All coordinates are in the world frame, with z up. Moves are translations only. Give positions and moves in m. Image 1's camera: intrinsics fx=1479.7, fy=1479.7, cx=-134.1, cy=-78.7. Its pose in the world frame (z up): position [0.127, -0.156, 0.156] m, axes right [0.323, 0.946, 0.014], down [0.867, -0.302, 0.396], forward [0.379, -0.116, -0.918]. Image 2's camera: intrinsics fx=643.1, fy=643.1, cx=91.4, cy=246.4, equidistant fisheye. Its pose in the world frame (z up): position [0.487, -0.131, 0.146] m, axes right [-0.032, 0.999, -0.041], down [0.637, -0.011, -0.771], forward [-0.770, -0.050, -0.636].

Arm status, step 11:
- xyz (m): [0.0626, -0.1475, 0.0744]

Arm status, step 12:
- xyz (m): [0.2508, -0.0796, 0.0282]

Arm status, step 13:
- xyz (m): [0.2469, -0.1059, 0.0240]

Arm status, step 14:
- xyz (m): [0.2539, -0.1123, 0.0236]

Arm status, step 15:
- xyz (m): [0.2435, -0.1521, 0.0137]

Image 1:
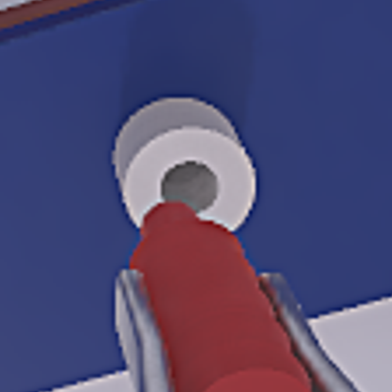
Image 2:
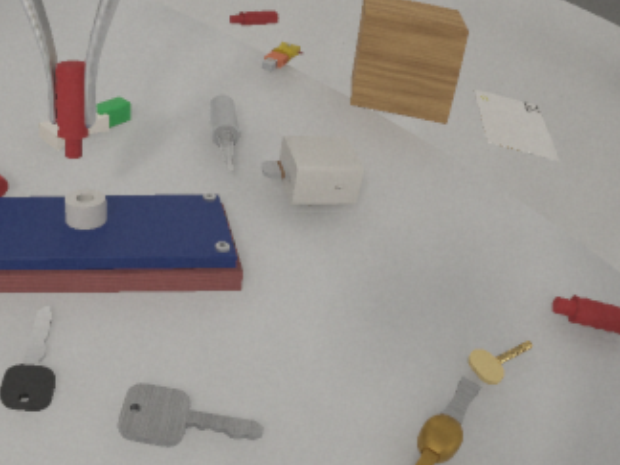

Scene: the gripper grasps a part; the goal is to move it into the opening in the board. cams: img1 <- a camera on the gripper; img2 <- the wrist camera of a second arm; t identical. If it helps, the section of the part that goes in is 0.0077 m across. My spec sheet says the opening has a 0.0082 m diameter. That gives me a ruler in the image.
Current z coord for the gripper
0.0137

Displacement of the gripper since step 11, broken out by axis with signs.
[0.1809, -0.0046, -0.0607]
